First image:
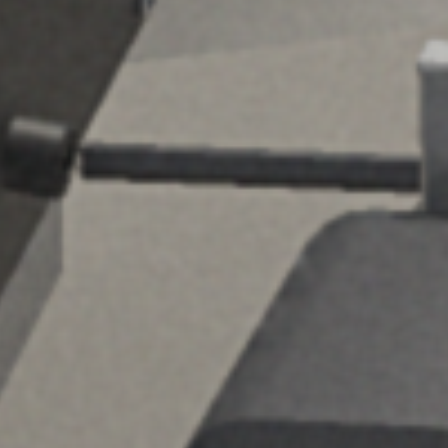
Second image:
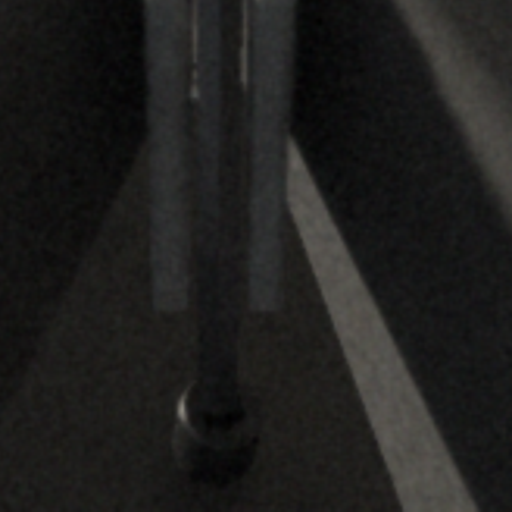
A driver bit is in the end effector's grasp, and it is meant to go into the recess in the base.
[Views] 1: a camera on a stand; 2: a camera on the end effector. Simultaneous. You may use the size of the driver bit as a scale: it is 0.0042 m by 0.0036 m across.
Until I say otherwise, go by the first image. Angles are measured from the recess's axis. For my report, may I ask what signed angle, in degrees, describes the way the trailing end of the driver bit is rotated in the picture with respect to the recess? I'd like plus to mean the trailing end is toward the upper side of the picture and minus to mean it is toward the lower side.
+8°

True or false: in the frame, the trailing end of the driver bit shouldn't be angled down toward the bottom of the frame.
False
